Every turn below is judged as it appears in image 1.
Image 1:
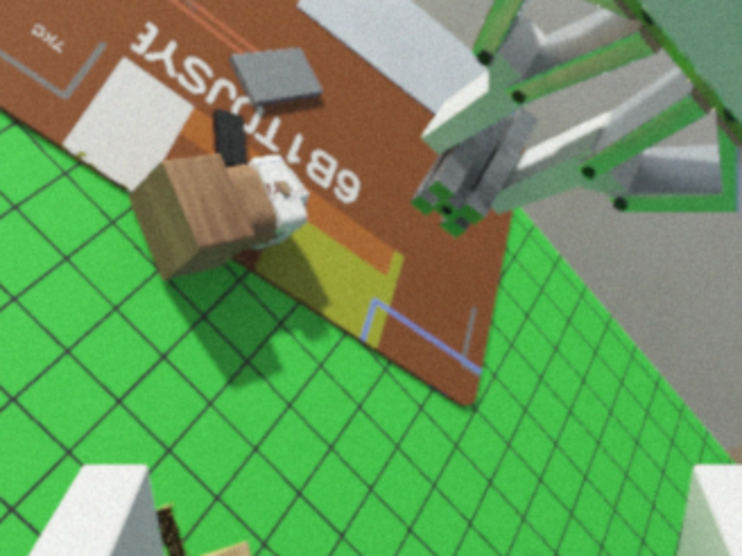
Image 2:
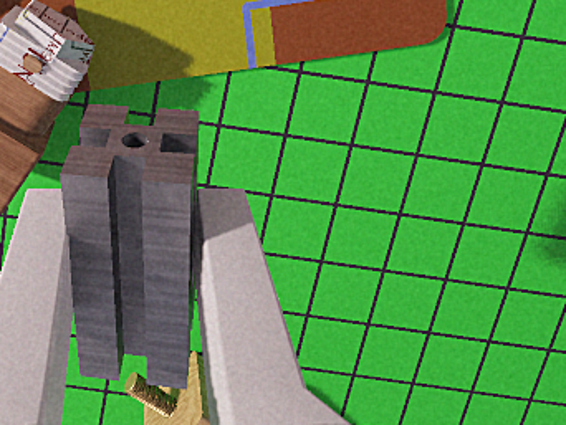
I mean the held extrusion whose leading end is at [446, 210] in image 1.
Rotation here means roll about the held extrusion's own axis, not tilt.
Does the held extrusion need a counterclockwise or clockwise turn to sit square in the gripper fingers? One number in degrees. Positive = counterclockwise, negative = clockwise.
-8.8
